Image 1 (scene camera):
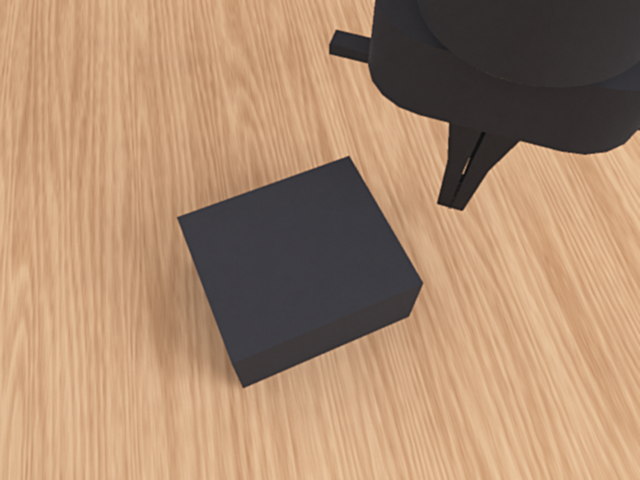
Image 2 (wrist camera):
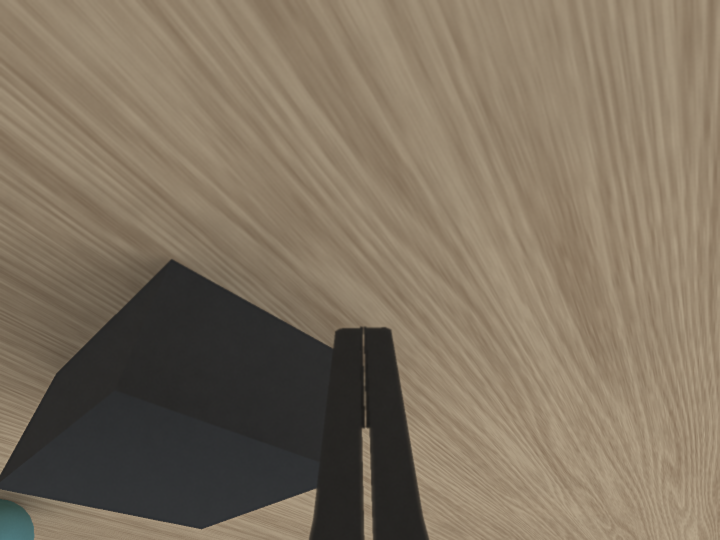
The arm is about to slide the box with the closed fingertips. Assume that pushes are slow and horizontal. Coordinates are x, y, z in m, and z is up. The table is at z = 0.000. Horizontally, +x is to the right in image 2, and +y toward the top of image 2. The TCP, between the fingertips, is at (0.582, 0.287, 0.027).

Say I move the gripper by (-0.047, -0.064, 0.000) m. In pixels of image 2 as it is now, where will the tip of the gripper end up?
(231, 441)

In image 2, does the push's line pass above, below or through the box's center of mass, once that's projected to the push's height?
Below it

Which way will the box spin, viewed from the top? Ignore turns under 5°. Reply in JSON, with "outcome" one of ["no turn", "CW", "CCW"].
{"outcome": "CW"}

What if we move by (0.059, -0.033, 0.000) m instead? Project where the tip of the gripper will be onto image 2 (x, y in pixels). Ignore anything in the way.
(553, 394)

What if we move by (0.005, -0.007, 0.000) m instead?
(383, 350)

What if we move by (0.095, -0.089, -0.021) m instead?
(577, 412)

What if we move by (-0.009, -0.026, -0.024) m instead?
(333, 321)

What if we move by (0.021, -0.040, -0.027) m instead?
(419, 337)
